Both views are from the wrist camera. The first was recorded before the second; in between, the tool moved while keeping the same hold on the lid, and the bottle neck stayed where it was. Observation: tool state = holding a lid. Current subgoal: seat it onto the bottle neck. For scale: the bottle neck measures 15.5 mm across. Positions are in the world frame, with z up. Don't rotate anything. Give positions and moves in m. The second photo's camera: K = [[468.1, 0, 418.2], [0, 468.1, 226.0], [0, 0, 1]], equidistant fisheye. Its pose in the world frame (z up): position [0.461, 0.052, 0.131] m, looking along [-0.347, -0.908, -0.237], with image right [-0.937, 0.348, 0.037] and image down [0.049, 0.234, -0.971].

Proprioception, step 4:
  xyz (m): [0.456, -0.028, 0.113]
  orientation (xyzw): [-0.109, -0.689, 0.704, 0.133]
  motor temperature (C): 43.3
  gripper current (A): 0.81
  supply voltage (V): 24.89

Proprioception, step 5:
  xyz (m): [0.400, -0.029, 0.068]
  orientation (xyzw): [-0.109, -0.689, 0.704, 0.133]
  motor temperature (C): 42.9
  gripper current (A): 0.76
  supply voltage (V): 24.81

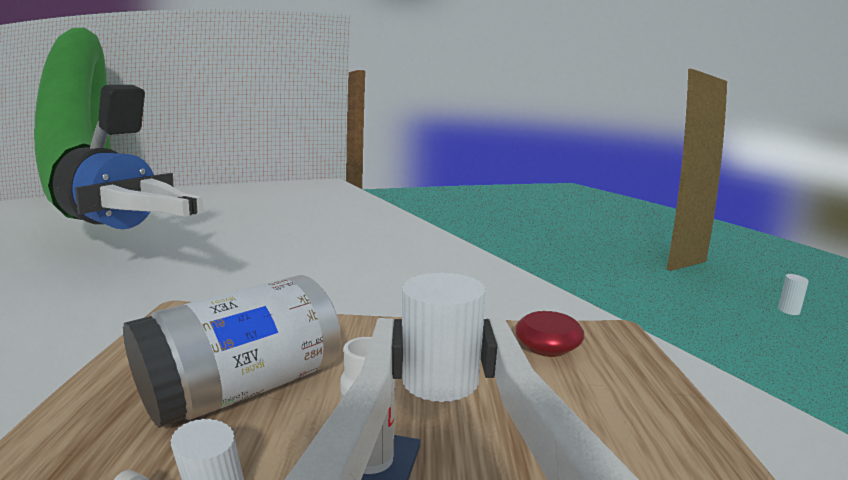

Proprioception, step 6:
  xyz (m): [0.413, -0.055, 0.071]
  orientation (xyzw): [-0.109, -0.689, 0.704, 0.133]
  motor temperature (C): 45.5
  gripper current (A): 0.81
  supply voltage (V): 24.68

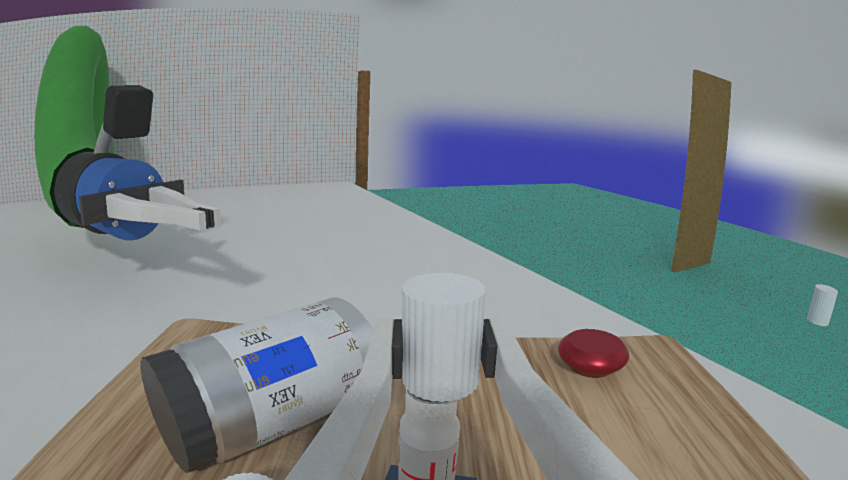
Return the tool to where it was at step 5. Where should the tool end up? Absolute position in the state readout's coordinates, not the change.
[0.400, -0.029, 0.068]
